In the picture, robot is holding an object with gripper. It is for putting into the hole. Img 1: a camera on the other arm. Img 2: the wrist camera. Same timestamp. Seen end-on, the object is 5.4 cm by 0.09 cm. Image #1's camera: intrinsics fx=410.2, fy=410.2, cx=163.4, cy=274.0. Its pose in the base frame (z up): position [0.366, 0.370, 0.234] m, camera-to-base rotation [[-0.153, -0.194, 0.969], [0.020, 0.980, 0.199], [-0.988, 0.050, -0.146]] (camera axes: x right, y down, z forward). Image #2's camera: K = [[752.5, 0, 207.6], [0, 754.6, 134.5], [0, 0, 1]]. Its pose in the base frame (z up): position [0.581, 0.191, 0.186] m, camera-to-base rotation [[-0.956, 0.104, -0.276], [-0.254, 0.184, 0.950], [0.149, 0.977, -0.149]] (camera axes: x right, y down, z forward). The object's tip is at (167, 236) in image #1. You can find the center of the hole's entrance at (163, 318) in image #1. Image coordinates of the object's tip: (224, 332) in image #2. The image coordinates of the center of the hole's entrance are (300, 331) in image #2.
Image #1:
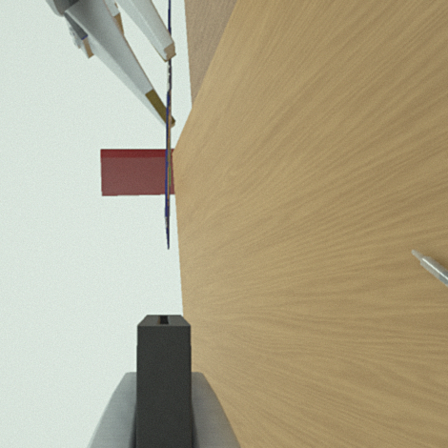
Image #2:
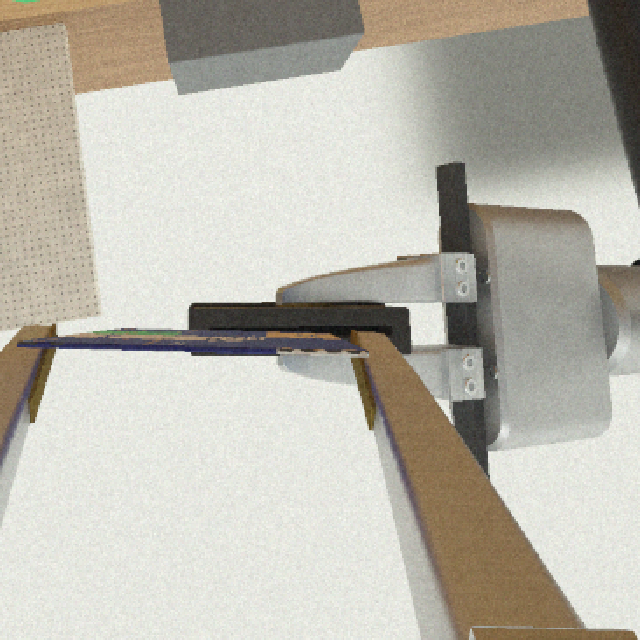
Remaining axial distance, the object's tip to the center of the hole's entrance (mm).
31.5 mm
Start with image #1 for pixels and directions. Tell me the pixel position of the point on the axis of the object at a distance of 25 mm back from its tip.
(168, 176)
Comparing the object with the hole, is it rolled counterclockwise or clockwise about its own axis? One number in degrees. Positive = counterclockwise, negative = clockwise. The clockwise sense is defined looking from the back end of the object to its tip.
-1.6
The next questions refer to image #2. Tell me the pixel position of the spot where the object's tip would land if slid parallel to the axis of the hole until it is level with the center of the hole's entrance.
(222, 327)
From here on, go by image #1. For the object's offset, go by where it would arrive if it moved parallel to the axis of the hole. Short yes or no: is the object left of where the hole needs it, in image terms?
No
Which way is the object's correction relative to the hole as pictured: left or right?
Left
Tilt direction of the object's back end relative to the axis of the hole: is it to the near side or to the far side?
far side
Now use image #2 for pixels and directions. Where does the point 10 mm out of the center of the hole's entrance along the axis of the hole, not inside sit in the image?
(304, 333)
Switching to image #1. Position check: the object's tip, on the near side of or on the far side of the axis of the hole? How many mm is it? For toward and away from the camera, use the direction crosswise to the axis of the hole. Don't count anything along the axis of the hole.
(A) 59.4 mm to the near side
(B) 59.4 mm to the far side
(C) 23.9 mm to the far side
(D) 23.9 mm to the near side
C
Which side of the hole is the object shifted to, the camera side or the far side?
The far side, 23.9 mm.
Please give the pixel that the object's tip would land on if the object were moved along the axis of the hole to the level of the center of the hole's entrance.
(167, 315)
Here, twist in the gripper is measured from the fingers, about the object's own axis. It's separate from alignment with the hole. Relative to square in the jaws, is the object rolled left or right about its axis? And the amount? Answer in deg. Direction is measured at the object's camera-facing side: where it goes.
0.0 degrees
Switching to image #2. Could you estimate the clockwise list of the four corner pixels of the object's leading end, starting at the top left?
(128, 328), (322, 332), (322, 336), (128, 331)
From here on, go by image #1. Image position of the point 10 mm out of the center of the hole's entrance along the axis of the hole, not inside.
(163, 289)
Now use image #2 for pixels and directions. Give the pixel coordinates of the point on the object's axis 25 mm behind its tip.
(217, 335)
